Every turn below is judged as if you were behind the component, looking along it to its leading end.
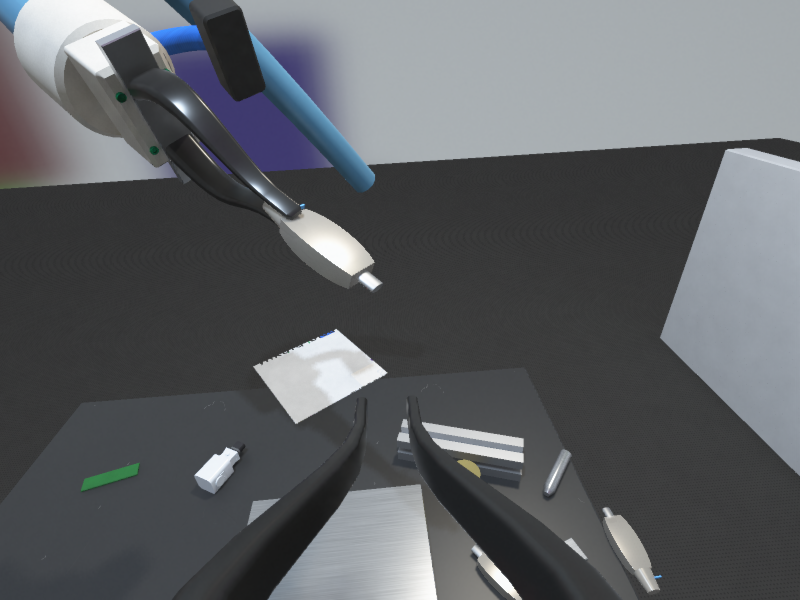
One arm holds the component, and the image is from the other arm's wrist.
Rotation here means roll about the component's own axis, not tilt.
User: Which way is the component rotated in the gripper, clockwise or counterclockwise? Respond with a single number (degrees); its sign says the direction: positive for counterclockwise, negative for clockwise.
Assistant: 21

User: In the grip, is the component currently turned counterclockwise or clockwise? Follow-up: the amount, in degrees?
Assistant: 21° counterclockwise
